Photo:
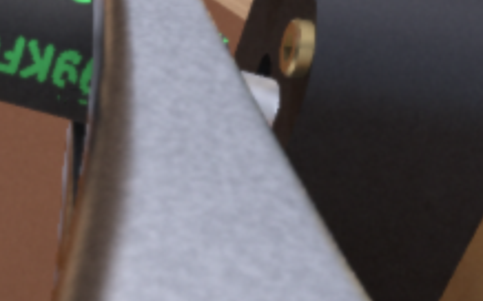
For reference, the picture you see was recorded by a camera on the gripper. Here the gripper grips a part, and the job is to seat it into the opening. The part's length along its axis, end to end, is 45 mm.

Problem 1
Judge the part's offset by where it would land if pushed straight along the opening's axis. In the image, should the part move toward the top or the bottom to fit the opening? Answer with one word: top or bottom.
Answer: top
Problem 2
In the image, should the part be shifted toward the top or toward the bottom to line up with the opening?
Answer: Toward the top
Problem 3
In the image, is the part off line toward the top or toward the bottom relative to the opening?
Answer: Toward the bottom
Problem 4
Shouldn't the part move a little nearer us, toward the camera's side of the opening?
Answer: No
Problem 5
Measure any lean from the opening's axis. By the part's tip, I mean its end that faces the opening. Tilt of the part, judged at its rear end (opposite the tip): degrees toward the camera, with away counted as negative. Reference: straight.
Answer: 3°
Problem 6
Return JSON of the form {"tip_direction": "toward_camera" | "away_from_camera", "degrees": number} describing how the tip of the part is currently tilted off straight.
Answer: {"tip_direction": "away_from_camera", "degrees": 3}
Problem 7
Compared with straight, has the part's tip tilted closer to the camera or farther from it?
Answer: Farther from the camera.
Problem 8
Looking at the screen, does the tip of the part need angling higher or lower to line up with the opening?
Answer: Higher
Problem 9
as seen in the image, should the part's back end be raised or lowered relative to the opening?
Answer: it should be lowered.
